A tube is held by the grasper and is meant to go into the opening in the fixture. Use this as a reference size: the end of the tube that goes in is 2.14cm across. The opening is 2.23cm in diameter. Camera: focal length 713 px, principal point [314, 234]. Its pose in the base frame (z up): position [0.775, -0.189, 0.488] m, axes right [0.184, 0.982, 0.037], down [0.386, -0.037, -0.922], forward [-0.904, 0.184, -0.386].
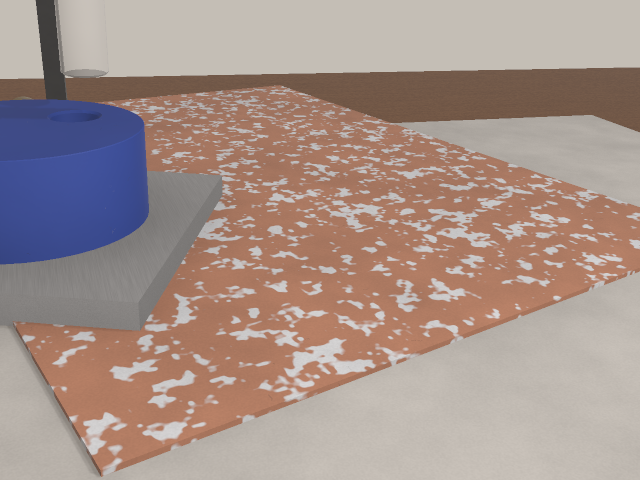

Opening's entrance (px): [74, 115]
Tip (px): [85, 73]
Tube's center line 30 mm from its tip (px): [80, 6]
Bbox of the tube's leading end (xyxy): [63, 69, 106, 77]
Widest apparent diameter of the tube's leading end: 43 px
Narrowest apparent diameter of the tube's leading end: 9 px
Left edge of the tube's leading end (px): [63, 73]
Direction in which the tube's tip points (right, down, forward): [-0.05, 0.91, 0.41]
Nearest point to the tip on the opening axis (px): [70, 74]
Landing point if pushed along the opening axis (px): [88, 114]
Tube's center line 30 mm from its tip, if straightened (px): [79, 5]

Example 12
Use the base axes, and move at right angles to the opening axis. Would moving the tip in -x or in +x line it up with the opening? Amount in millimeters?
+x, 2 mm

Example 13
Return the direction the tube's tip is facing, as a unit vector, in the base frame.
[-0.03, -0.01, -1.00]

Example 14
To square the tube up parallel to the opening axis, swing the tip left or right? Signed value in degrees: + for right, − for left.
0

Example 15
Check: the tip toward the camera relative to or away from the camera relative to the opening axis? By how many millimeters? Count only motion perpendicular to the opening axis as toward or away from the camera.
Away, 2 mm

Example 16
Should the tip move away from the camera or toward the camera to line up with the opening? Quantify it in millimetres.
Toward, 2 mm

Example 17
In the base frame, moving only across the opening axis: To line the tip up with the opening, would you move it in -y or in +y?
-y

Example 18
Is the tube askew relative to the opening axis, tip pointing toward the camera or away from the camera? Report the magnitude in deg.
Away, 2°
